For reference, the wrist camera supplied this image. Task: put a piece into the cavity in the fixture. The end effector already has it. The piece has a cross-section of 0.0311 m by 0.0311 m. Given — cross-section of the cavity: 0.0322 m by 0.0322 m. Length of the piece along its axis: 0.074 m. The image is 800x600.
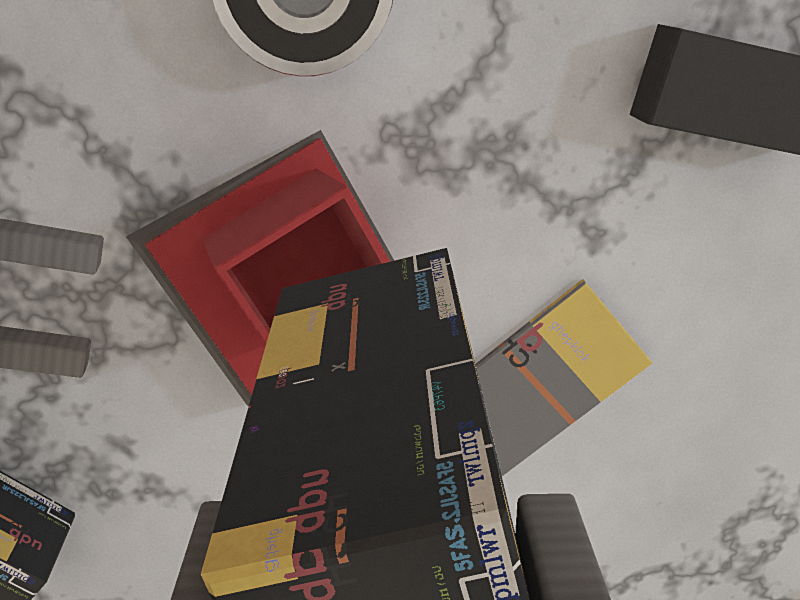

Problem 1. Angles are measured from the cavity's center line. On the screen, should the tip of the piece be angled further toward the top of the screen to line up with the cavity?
No
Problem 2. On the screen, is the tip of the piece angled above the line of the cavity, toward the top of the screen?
Yes
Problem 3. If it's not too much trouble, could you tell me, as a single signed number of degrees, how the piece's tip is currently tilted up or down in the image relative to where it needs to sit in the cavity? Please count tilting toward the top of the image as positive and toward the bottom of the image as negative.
+7°
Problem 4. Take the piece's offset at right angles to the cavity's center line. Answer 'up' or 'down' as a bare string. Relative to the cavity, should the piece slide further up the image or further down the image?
down
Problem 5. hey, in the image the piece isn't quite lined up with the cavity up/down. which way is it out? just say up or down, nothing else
up
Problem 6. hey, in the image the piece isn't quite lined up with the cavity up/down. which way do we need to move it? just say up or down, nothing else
down
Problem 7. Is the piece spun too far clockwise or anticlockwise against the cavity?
clockwise
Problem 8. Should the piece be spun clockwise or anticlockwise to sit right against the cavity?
anticlockwise
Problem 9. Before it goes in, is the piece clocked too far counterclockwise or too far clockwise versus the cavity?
clockwise
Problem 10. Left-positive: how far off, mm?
-3 mm
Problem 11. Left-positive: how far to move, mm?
3 mm
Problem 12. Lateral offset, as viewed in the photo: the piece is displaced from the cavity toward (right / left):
Right
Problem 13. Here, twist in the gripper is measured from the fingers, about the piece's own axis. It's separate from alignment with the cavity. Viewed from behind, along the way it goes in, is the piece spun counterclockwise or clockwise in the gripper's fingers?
counterclockwise
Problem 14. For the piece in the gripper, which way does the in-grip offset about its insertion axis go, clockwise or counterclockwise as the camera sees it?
counterclockwise
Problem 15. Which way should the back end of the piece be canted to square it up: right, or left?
It should be canted right.
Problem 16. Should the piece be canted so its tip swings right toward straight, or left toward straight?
Left
